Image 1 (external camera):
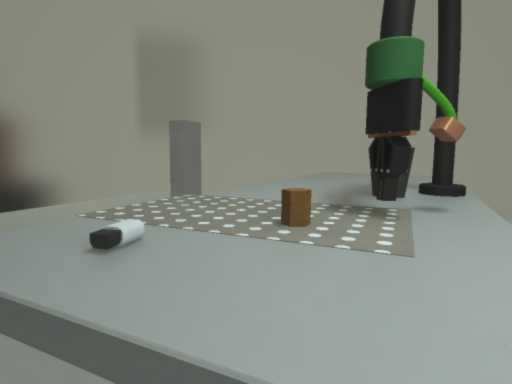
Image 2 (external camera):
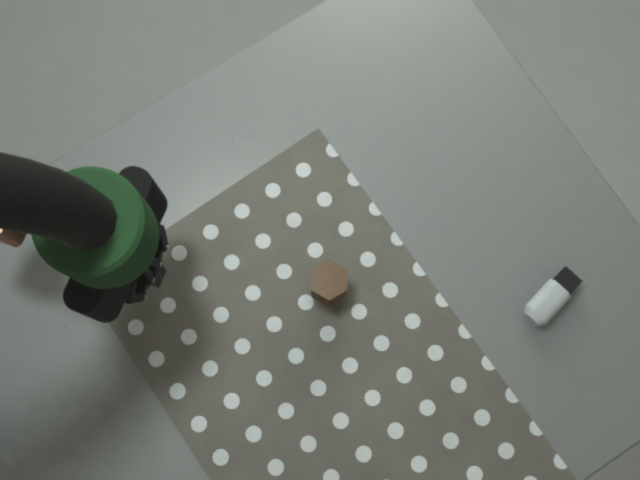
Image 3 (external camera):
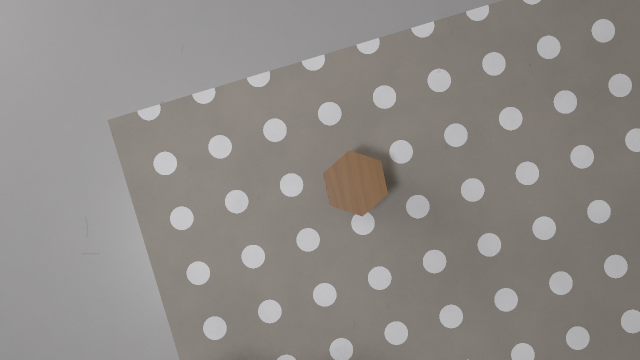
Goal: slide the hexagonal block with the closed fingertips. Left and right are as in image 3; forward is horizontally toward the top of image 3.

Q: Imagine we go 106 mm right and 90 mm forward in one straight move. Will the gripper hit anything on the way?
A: No
